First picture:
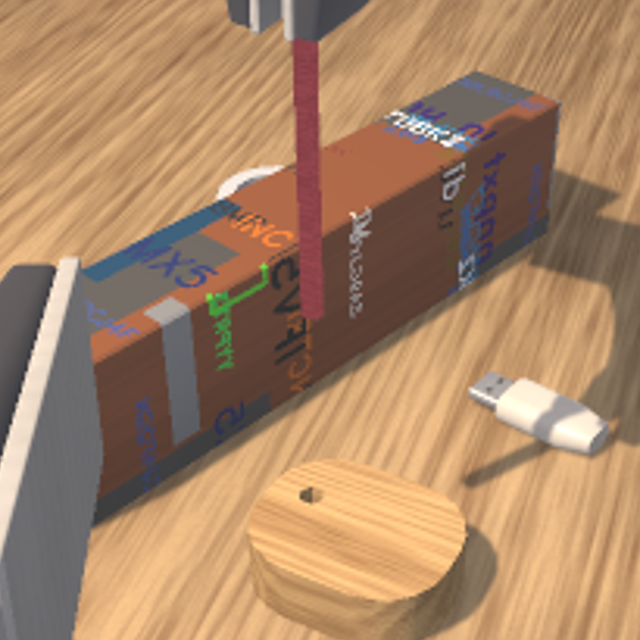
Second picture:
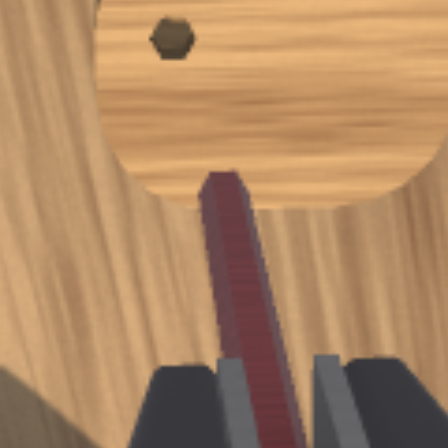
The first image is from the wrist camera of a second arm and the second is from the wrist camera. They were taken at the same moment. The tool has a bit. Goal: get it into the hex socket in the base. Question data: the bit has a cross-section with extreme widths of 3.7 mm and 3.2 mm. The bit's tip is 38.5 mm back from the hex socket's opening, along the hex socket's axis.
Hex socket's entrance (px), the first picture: (311, 495)
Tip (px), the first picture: (312, 314)
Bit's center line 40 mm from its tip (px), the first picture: (305, 56)
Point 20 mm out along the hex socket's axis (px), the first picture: (309, 401)
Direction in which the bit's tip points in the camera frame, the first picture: [0.02, 0.80, 0.60]
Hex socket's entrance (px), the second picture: (173, 38)
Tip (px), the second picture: (223, 191)
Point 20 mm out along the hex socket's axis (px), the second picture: (183, 95)
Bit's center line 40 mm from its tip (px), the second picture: (268, 428)
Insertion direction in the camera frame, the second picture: [-0.05, -0.48, 0.87]
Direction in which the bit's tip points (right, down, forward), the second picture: [-0.04, -0.48, 0.88]
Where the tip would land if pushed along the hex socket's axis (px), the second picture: (195, 61)
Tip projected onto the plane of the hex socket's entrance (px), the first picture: (316, 507)

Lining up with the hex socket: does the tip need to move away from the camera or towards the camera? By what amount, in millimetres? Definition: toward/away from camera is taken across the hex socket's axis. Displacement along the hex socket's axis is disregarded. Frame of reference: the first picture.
Away, 3 mm

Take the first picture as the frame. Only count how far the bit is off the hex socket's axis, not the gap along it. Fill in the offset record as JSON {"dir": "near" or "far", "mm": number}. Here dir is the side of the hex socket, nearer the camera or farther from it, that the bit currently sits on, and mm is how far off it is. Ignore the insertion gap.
{"dir": "near", "mm": 3}

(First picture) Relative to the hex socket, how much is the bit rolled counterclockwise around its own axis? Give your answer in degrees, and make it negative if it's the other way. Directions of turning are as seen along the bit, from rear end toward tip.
0

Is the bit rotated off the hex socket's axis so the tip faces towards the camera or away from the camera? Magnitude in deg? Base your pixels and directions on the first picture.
0°
